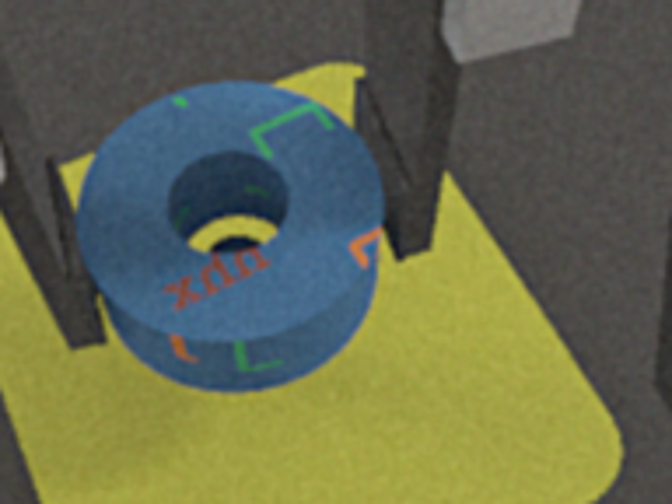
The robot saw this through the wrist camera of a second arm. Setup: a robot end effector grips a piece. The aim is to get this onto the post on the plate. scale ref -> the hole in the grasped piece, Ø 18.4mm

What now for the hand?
It's lined up and straight, so slide it straight on.
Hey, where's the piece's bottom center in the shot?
(237, 264)
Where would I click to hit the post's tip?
(237, 264)
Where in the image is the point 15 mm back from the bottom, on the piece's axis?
(230, 215)
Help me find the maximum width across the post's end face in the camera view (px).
70 px
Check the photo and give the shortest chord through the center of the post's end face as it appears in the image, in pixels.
61 px
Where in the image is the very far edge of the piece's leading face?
(220, 153)
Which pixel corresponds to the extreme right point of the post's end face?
(272, 258)
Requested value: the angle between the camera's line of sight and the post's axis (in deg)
30°
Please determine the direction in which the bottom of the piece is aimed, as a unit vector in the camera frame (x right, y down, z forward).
[0.04, 0.59, 0.81]
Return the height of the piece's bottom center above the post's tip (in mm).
0 mm
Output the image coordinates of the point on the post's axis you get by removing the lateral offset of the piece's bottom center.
(237, 263)
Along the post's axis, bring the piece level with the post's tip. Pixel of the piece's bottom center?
(237, 265)
